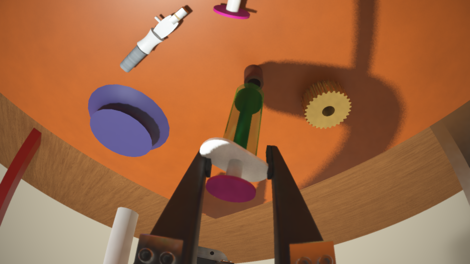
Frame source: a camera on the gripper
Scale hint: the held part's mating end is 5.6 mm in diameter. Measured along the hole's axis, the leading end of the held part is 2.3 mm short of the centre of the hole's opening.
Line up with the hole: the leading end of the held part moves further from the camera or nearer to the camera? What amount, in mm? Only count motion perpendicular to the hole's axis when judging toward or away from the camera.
0.8 mm further
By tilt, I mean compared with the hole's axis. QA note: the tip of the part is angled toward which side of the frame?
Right
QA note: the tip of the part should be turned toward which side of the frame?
Left
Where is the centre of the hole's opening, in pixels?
(253, 84)
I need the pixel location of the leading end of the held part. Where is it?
(251, 85)
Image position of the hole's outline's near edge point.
(253, 78)
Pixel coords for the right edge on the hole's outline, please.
(260, 83)
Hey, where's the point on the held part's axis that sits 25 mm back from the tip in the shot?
(246, 109)
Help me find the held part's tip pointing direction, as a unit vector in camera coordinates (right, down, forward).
[0.17, -0.72, 0.67]
